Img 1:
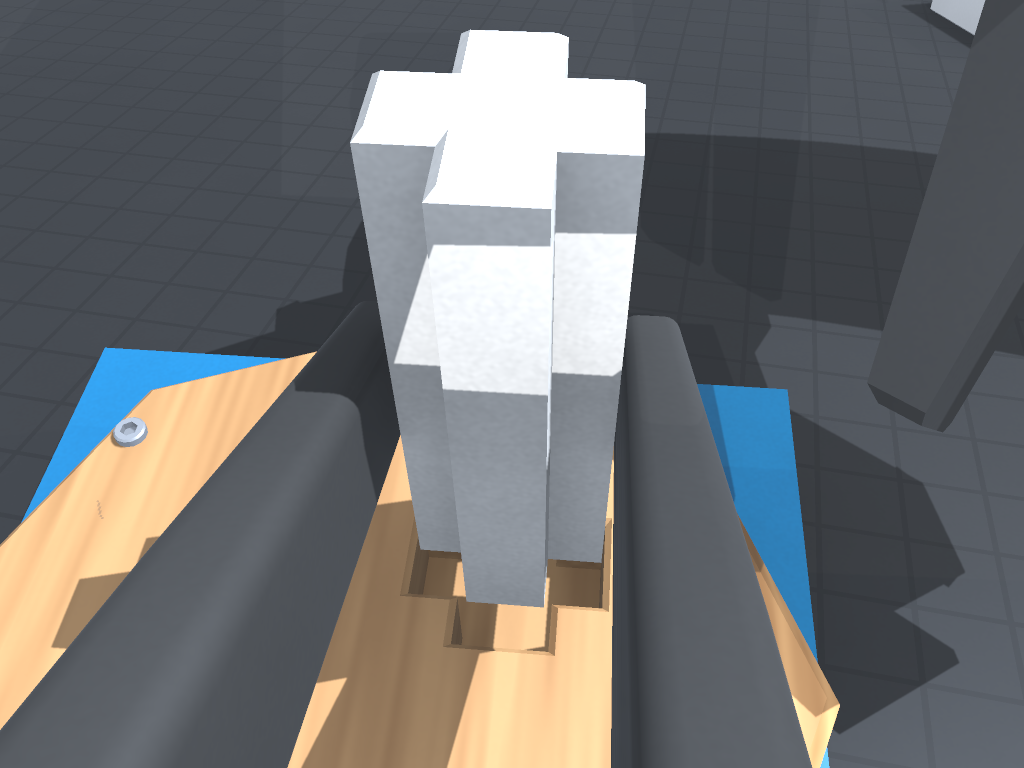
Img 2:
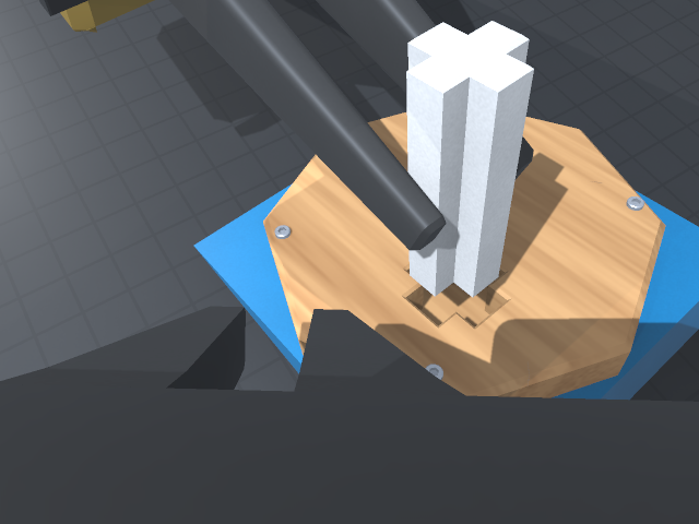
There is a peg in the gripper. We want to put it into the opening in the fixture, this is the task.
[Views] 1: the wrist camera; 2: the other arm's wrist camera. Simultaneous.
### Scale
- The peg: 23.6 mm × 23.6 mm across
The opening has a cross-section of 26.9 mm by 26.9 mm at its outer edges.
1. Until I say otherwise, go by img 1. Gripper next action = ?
It's lined up and straight, so slide it straight in.
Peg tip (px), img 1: [513, 527]
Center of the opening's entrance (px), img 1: [508, 555]
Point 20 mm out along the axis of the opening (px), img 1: [506, 475]
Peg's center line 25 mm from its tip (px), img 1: [510, 413]
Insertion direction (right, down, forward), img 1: [0.01, 0.64, 0.77]
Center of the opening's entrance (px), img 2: [455, 283]
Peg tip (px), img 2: [453, 264]
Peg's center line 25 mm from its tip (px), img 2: [457, 201]
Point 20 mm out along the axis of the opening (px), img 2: [459, 237]
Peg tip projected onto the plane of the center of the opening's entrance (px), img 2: [451, 283]
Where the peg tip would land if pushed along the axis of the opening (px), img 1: [514, 561]
